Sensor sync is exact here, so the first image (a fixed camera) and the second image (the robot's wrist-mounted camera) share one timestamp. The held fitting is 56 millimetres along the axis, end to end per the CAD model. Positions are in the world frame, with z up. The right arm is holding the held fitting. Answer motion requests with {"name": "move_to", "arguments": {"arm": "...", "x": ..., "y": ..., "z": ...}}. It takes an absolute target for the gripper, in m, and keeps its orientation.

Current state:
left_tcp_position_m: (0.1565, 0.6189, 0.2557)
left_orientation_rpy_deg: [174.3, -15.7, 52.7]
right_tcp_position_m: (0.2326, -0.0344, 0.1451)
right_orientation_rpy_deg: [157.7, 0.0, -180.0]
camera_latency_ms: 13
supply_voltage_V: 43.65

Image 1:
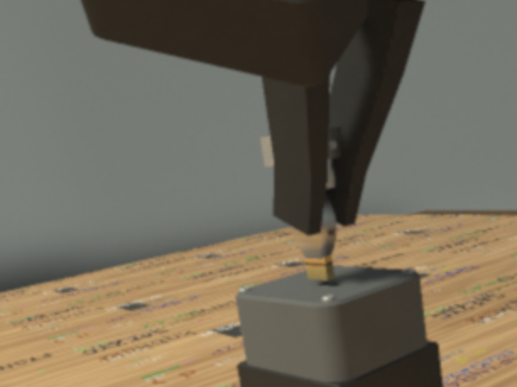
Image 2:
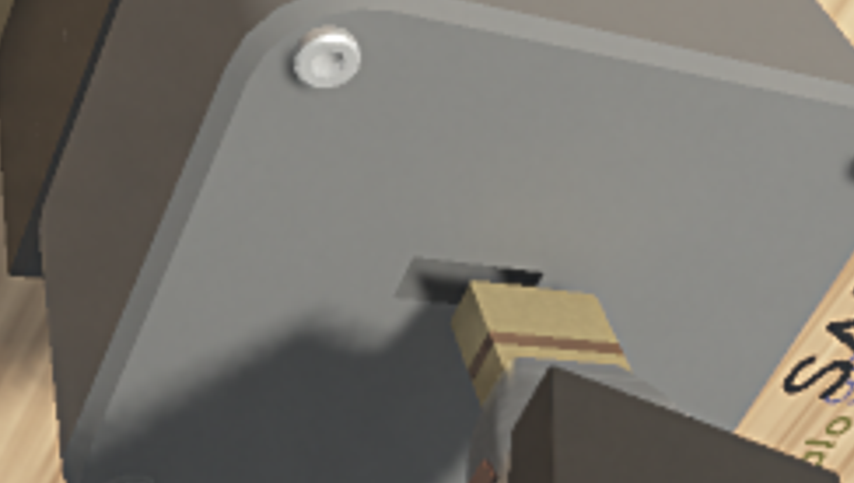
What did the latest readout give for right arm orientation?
[157.7, 0.0, -180.0]
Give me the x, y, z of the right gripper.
(0.2326, -0.0344, 0.1451)
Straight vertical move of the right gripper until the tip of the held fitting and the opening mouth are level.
{"name": "move_to", "arguments": {"arm": "right", "x": 0.2326, "y": -0.0344, "z": 0.1429}}
